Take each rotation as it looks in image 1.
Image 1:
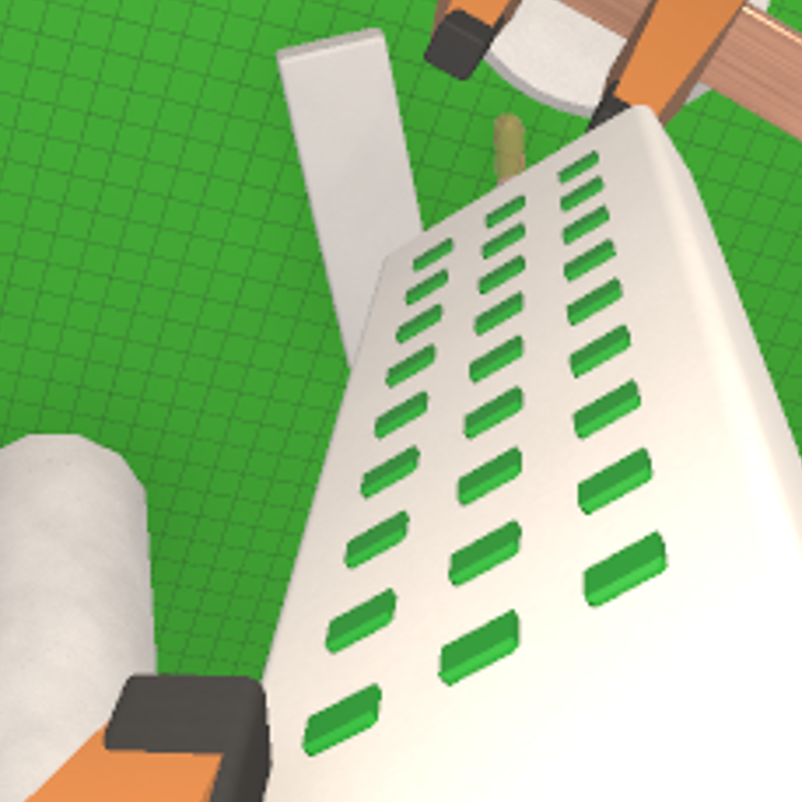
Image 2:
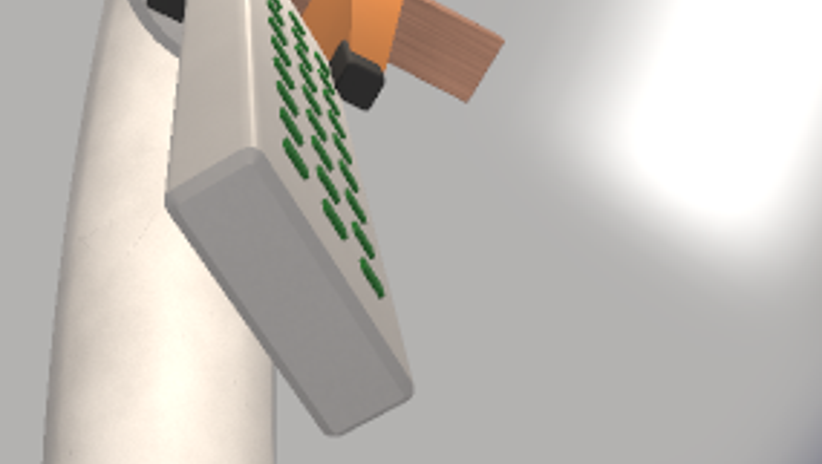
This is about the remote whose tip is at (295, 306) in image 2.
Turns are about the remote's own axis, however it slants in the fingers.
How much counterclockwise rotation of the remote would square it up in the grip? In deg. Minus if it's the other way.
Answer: -32
